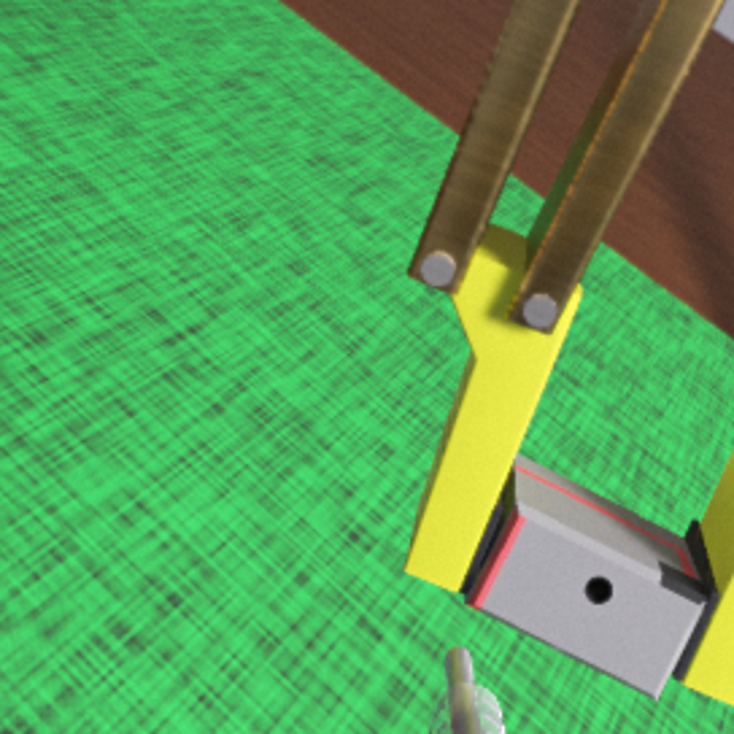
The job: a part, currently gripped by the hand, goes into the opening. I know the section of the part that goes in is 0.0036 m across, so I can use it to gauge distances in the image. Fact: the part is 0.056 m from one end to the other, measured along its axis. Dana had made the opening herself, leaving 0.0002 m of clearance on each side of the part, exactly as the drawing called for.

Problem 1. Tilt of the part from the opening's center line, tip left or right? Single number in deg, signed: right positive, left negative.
-6
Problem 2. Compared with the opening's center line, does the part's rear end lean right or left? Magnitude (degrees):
Right, 6 degrees
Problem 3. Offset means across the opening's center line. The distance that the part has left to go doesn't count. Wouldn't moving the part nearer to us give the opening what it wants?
Yes
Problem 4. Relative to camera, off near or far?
Far
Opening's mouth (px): (598, 590)
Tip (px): (457, 659)
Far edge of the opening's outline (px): (599, 604)
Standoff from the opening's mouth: 8.9 mm
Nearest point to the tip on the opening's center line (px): (605, 622)
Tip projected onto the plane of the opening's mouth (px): (459, 625)
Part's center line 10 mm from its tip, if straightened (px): (454, 702)
